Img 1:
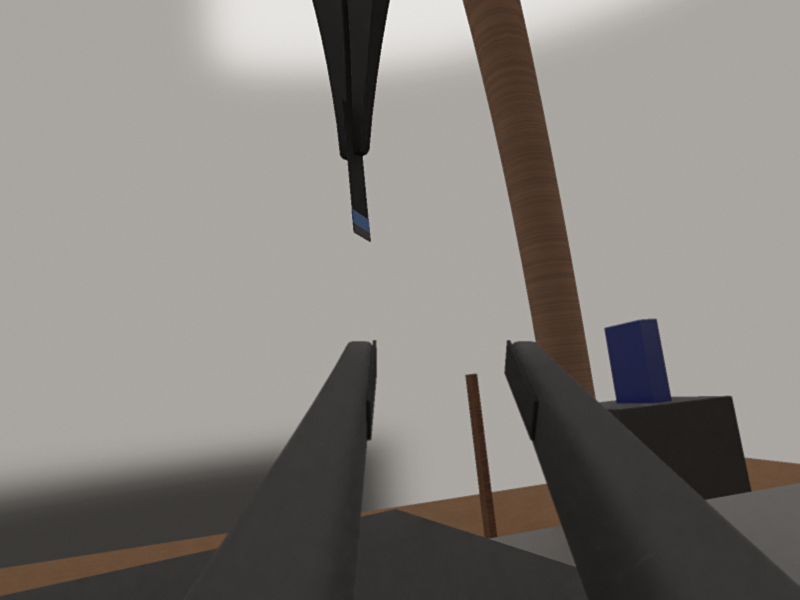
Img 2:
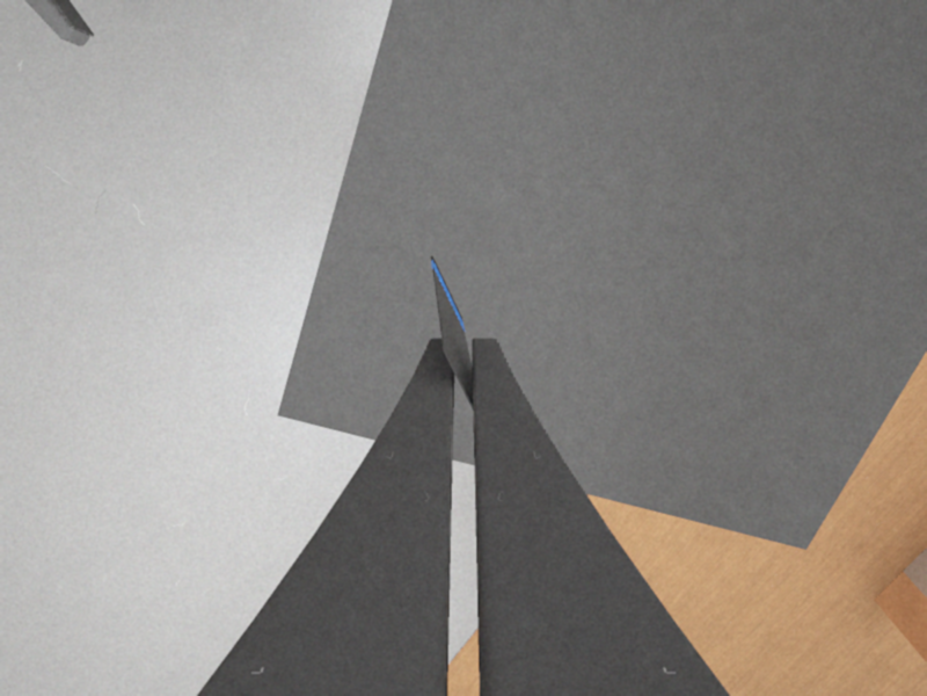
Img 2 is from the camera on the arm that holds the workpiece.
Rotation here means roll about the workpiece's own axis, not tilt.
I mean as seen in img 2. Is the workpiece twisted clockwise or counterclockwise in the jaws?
Counterclockwise

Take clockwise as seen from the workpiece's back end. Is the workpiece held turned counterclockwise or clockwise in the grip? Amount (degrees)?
Counterclockwise, 24.0 degrees

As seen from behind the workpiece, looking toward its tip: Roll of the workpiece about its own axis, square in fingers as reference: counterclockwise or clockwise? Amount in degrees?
Counterclockwise, 24.0 degrees

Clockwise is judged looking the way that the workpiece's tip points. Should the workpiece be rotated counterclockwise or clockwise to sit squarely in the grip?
Clockwise
